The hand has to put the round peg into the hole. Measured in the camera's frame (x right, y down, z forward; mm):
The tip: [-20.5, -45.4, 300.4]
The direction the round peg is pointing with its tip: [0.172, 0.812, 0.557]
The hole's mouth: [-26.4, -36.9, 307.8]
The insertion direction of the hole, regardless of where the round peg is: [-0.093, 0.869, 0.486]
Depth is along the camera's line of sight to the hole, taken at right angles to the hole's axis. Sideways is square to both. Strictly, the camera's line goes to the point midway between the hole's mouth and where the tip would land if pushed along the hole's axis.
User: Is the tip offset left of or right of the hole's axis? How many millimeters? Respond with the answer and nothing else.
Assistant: 4.7 mm right
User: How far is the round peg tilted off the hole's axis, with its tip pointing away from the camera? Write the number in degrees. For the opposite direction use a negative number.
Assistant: 5
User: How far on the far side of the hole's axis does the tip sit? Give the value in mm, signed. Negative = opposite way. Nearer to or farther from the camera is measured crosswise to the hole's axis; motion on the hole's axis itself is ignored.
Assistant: -2.5
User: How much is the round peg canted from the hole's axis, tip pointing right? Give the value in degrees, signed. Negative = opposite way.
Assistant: 15
